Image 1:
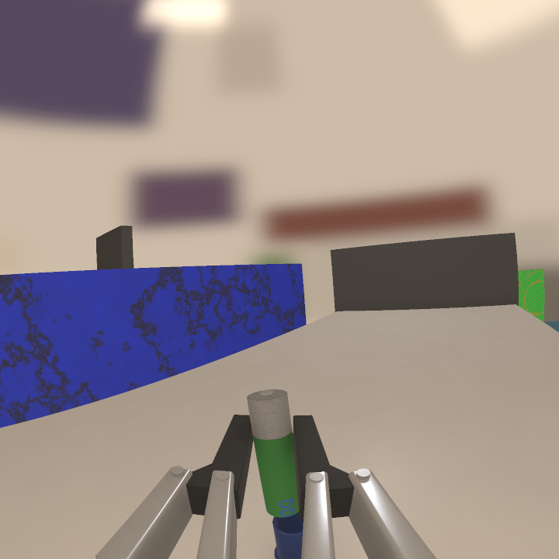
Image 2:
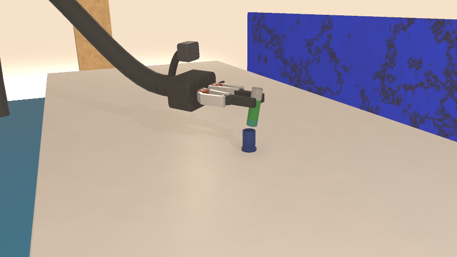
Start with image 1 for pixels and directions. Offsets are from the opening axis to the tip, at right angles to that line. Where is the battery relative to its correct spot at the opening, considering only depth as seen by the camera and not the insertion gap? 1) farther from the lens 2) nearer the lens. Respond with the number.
1
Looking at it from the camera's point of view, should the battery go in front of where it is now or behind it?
front
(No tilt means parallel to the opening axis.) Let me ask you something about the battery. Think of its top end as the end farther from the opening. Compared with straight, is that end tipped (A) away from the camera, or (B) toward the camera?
A
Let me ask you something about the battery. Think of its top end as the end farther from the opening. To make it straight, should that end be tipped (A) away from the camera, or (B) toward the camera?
B
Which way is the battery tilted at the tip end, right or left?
Right
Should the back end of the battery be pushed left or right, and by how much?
Right, 2.1°
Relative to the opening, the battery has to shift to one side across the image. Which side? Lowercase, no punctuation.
right
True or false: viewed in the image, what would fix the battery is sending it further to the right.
True
